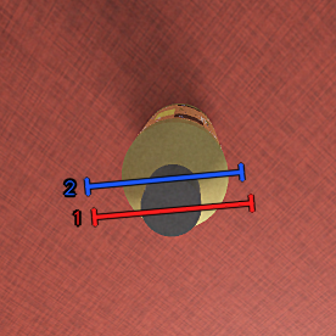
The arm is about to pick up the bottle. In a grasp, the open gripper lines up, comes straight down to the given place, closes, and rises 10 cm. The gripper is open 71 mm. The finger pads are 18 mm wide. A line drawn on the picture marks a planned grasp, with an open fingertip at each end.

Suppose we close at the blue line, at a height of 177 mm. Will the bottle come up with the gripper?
Yes.
